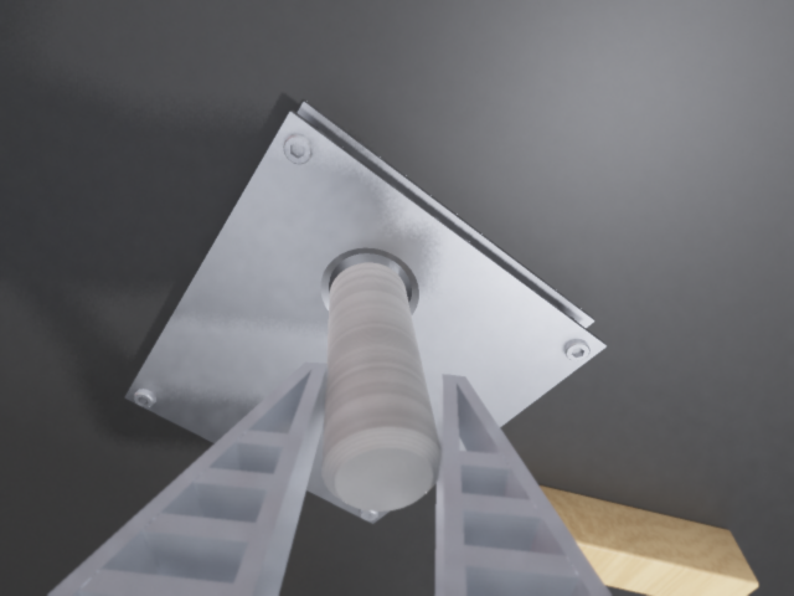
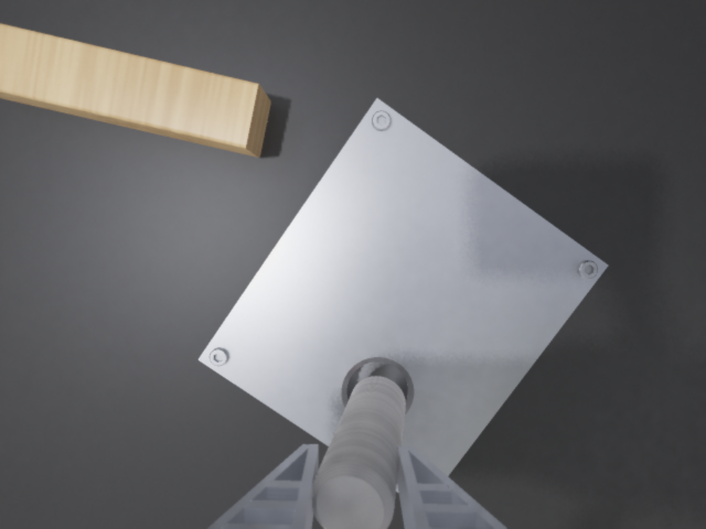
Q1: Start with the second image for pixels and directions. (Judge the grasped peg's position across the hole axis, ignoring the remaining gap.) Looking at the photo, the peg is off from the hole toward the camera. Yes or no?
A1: No
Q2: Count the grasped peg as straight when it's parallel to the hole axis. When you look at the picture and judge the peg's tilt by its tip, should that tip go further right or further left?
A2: The tip should go further left.
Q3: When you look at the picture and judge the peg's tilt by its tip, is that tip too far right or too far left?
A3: The tip is too far right.
